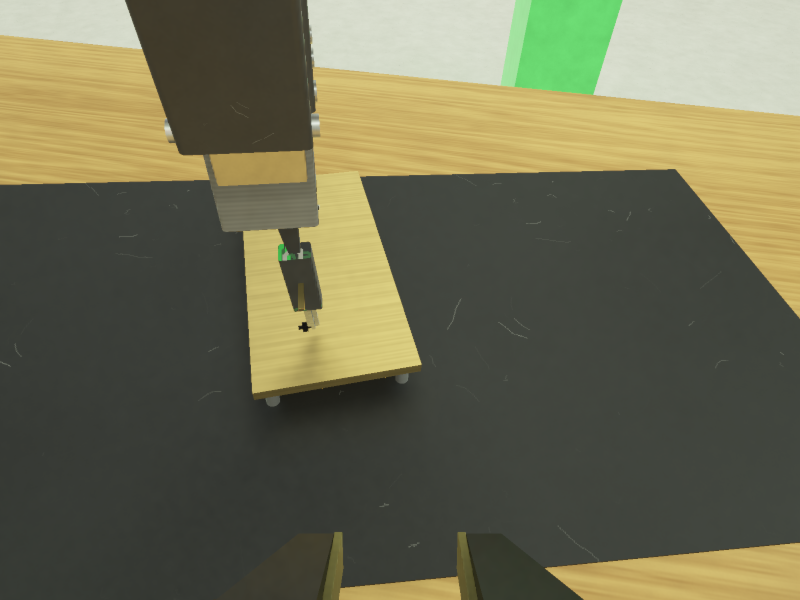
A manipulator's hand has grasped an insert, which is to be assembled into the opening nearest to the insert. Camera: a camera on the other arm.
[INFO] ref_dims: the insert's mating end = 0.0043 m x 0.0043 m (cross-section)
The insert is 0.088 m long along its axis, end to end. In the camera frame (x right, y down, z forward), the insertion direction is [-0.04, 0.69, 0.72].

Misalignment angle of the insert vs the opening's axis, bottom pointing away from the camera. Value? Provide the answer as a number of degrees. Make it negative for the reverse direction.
8

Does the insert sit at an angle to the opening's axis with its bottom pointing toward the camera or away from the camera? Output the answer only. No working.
away

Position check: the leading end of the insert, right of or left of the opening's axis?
right

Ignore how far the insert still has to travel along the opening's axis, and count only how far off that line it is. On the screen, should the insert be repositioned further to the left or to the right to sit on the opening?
It should be repositioned further to the left.

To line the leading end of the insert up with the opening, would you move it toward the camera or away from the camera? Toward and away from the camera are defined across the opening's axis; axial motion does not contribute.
away

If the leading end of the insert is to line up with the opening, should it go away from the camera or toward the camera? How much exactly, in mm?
away, 4 mm

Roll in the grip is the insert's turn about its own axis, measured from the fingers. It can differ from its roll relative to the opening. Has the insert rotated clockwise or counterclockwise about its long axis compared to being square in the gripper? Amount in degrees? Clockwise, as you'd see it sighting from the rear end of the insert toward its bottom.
Hard to tell from this view: probably between 10 deg clockwise and 19 deg counterclockwise. A closer look or another angle would help.

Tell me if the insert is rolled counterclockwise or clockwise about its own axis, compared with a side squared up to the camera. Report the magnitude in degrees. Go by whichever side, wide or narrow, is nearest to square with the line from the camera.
Can't tell exactly from this view: probably between 34 deg clockwise and 6 deg clockwise. A closer look or another angle would help.

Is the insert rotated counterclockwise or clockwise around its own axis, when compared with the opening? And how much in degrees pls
Unclear from this view: probably between 31 deg clockwise and 3 deg clockwise. A closer look or another angle would help.

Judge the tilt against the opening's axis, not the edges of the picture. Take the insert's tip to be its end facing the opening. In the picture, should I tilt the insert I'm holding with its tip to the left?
Yes

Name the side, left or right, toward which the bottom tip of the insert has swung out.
right
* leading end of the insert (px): (313, 324)
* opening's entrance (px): (305, 326)
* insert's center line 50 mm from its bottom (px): (290, 233)
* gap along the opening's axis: 5 mm
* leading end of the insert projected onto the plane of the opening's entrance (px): (314, 332)
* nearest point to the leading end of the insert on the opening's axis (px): (304, 318)
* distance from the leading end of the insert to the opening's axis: 5 mm
